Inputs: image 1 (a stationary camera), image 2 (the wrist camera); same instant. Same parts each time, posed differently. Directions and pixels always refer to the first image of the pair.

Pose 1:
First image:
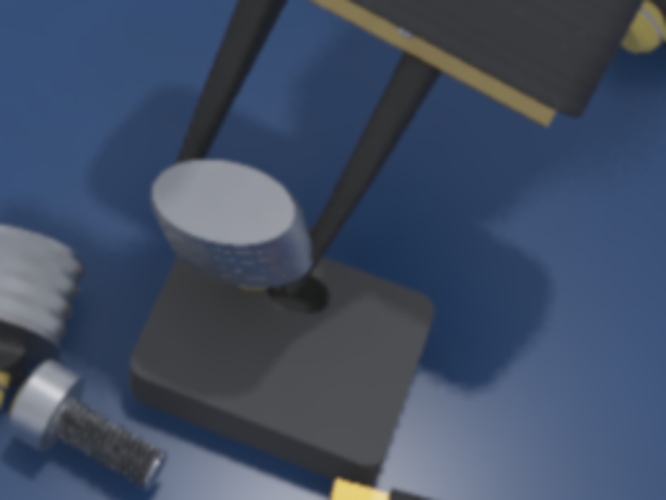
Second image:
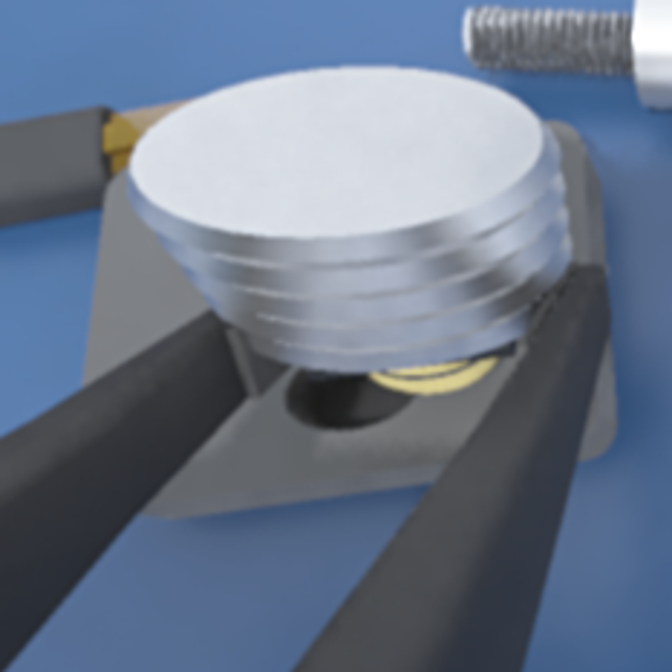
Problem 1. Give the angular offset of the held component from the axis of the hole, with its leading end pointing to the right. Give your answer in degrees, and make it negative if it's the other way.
11
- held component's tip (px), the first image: (252, 272)
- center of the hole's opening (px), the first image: (297, 290)
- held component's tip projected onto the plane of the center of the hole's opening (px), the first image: (251, 278)
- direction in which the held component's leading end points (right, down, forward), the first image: [0.18, 0.51, 0.84]

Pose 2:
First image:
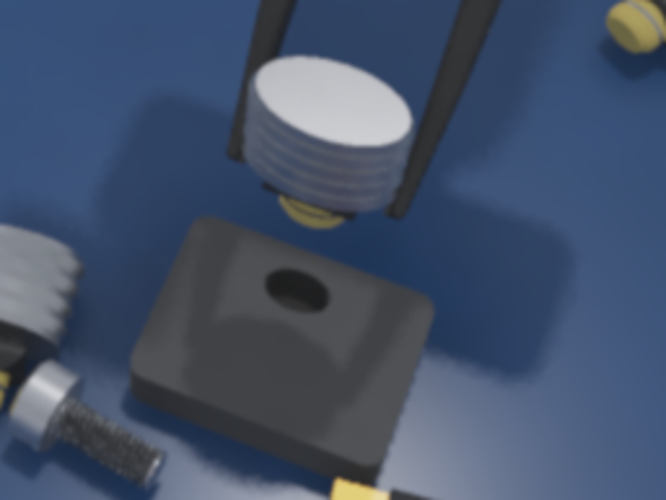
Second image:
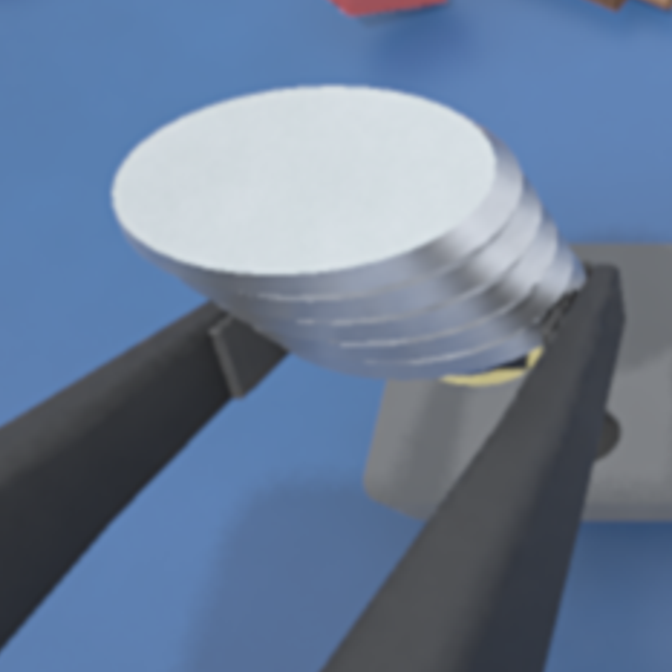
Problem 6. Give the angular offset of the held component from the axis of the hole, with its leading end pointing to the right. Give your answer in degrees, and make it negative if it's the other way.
0
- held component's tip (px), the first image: (312, 210)
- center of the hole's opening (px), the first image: (297, 290)
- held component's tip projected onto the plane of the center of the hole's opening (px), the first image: (297, 290)
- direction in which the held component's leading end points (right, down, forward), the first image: [-0.04, 0.62, 0.78]

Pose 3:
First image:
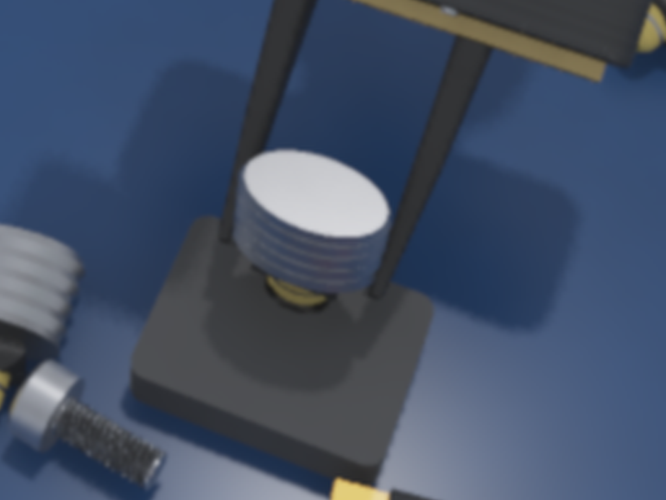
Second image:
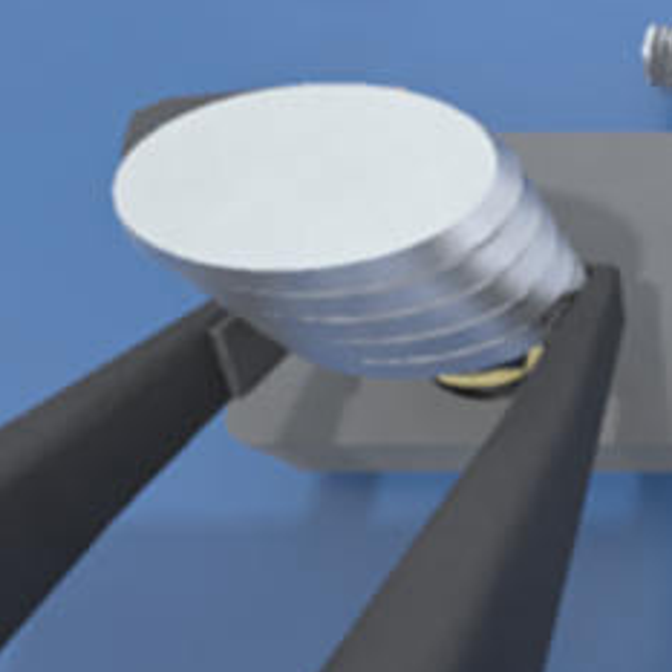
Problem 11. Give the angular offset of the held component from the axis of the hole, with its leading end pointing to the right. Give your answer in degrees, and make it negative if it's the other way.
0
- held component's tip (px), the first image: (298, 287)
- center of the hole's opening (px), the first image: (297, 290)
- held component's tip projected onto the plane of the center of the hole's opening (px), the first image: (297, 290)
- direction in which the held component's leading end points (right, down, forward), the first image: [-0.04, 0.62, 0.78]

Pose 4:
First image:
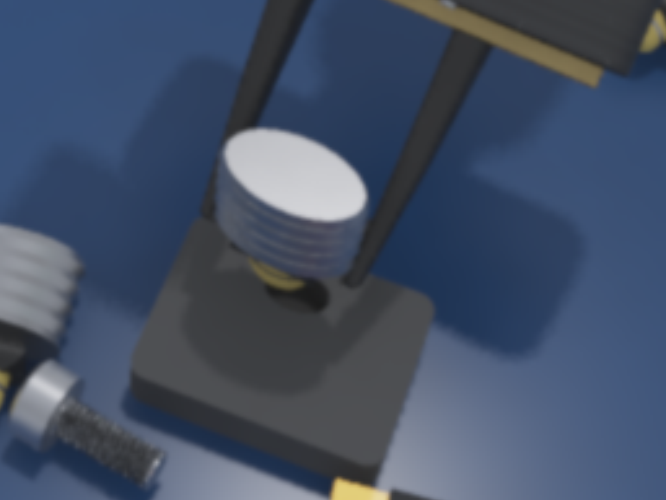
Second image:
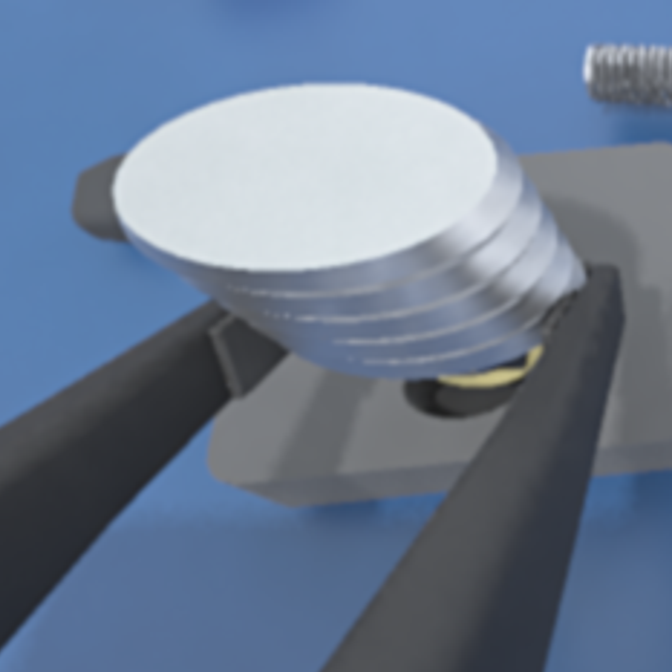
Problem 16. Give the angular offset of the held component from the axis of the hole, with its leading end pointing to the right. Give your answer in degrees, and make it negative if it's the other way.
0
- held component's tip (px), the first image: (278, 270)
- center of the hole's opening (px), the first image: (297, 290)
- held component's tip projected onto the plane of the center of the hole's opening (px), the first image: (276, 284)
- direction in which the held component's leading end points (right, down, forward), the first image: [-0.04, 0.62, 0.78]

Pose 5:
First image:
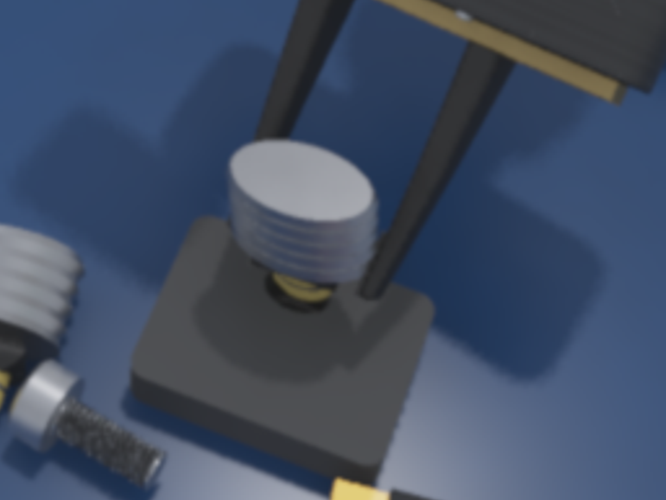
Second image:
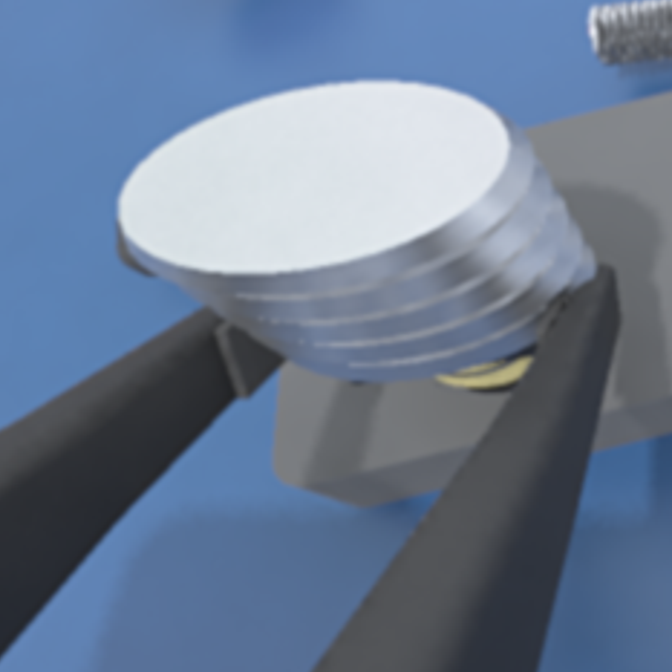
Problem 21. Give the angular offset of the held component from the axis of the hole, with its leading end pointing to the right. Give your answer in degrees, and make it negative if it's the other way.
7
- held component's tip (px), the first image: (305, 283)
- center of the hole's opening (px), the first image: (297, 290)
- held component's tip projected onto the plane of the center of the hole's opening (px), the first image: (303, 289)
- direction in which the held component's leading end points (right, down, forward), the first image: [0.07, 0.66, 0.75]
